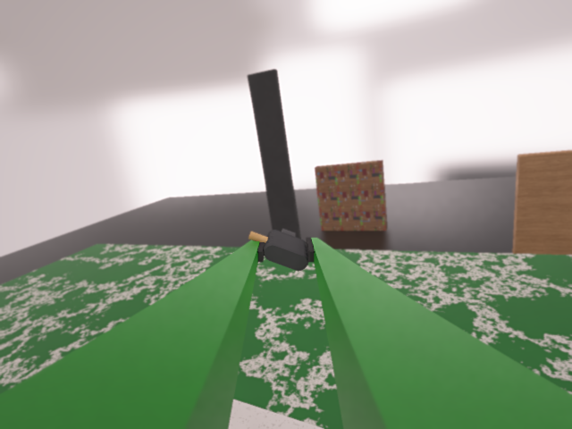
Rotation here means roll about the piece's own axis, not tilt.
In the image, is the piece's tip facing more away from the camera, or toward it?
away

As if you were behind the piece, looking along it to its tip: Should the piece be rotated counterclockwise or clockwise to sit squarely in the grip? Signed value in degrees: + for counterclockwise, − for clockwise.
21

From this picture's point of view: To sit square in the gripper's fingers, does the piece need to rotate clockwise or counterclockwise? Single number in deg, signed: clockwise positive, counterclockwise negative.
-21

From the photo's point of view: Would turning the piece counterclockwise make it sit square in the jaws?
yes
